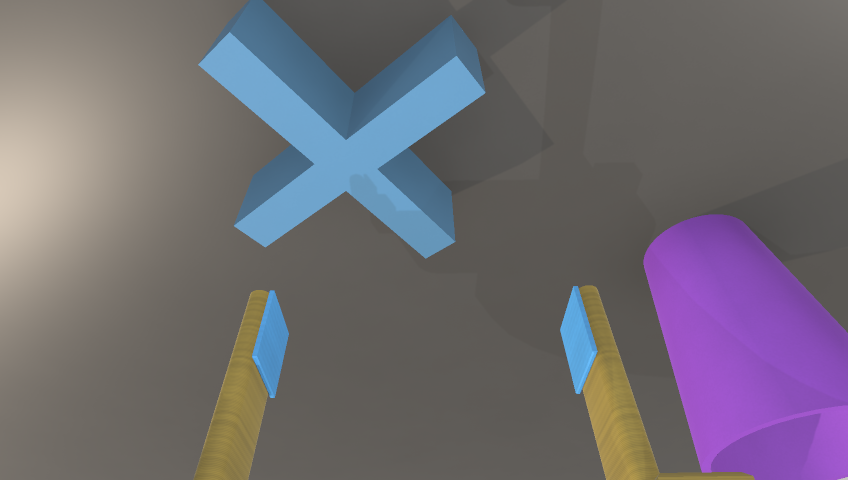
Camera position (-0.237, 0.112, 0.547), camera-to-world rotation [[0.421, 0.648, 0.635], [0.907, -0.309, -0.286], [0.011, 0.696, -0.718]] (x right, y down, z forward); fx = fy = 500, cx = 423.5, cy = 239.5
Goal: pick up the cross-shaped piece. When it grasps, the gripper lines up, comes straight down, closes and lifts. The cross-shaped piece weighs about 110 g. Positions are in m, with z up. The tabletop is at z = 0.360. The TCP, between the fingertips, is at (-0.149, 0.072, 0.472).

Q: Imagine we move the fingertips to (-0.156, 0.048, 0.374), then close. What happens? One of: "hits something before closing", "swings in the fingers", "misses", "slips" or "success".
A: success

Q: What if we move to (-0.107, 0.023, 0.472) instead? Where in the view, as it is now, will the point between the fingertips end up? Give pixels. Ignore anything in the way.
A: (340, 423)

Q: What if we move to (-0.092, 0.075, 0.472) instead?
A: (509, 409)
